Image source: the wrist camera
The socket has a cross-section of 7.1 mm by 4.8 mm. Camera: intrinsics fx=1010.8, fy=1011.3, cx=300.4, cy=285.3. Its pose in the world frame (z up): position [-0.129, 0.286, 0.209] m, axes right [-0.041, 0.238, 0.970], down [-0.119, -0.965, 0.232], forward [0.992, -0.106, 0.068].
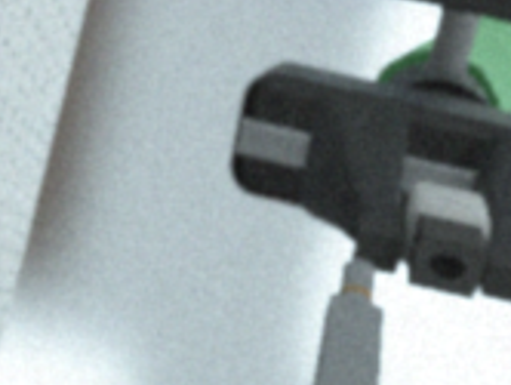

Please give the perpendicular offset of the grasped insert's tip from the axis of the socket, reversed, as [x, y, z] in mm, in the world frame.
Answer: [-2.3, 3.3, 15.2]
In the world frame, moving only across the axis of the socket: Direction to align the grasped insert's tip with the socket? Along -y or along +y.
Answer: +y
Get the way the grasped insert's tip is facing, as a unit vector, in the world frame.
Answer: [0.92, 0.39, 0.05]
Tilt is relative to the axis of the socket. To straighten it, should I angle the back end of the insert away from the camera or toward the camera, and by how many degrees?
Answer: Toward the camera, 11 degrees
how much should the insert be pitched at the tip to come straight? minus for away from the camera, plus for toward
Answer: -11°
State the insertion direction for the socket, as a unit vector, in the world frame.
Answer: [0.97, 0.21, 0.10]
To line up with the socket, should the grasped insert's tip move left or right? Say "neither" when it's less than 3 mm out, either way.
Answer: right
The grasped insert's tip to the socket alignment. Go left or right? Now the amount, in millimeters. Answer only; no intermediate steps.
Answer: 16 mm right
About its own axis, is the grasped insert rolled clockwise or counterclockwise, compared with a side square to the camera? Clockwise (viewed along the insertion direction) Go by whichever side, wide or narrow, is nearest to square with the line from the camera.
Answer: clockwise
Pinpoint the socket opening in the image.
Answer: (446, 267)
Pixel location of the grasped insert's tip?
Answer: (359, 269)
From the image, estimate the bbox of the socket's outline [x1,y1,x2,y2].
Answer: [427, 253, 466, 280]
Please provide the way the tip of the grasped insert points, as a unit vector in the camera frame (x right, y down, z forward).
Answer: [0.10, -0.48, 0.87]
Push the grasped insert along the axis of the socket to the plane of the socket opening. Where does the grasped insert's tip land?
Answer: (360, 263)
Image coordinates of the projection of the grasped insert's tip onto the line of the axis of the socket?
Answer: (447, 272)
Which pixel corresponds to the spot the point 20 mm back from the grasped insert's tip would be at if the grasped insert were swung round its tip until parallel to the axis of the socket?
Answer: (352, 303)
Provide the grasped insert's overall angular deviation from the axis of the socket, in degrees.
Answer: 11
